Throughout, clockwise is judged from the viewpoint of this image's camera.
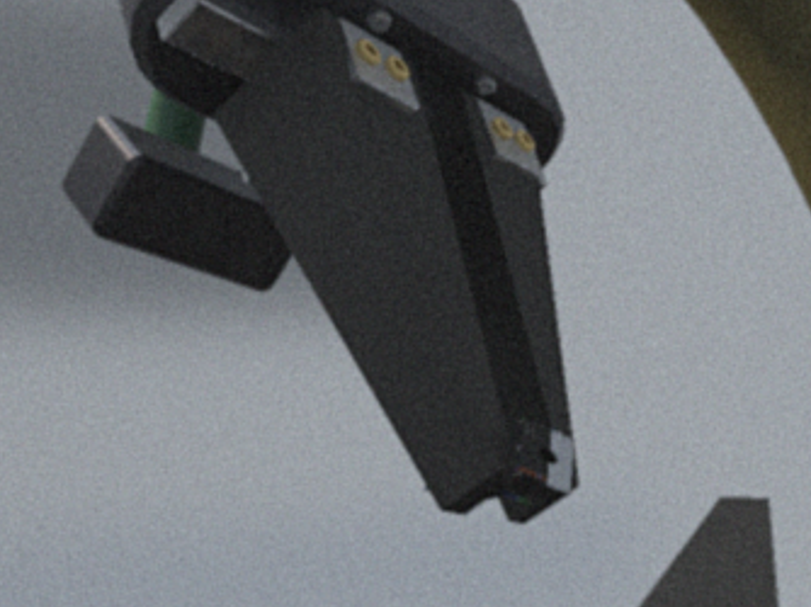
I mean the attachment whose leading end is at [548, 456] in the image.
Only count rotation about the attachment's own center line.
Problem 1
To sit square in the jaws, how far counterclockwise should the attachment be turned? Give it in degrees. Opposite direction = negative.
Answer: 12
